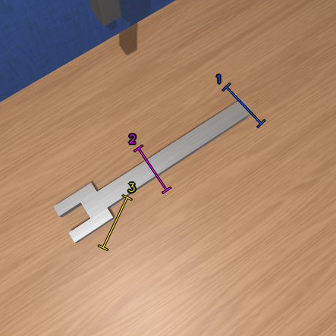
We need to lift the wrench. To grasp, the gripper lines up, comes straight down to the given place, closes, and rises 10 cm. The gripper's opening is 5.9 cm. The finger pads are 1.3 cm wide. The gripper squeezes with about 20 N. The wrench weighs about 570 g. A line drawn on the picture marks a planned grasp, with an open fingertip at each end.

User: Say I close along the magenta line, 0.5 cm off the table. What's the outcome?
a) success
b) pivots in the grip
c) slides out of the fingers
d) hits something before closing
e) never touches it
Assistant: a
